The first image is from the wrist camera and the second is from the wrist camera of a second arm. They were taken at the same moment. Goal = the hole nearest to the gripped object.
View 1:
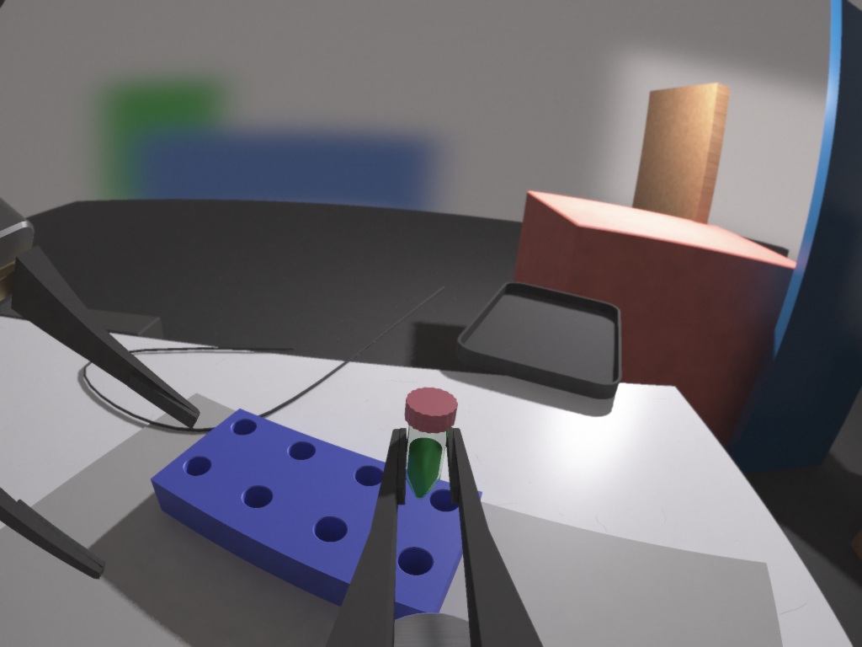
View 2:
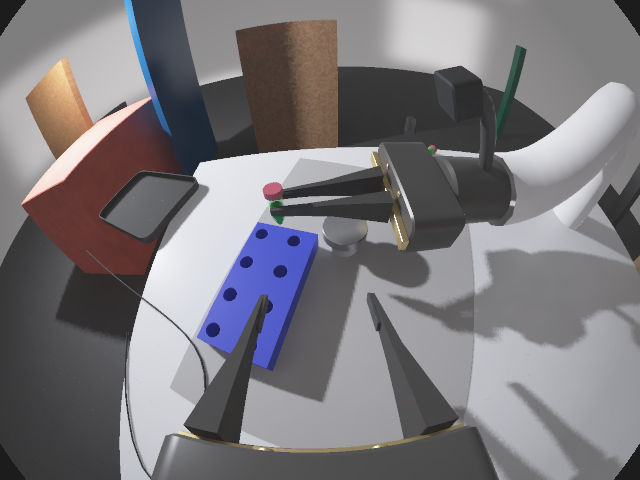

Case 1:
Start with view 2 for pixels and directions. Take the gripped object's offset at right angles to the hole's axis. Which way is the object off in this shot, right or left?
It's off to the left.
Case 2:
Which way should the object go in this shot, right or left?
It should go right.
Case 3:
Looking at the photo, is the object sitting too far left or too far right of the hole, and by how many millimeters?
Too far left, 9.3 mm
